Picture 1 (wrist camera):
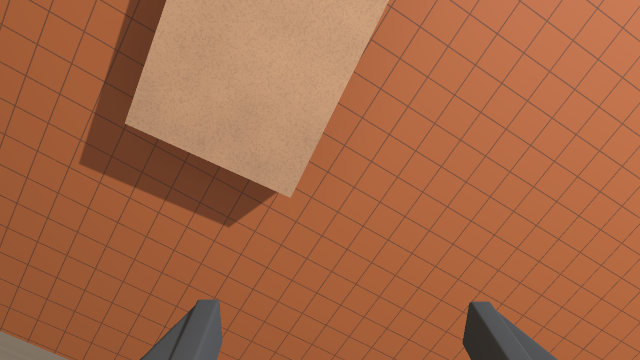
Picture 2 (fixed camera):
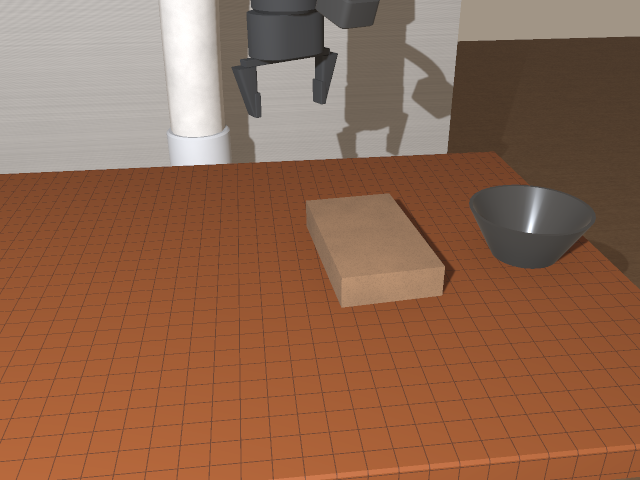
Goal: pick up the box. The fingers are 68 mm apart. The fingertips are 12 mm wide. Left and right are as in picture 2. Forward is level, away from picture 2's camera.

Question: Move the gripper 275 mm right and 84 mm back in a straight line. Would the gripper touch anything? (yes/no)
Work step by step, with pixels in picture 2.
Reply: Path of the gripper's tip: (288, 109) to (611, 136)
Height above the table: 132 mm to 132 mm
Nothing is in the way.
Answer: no
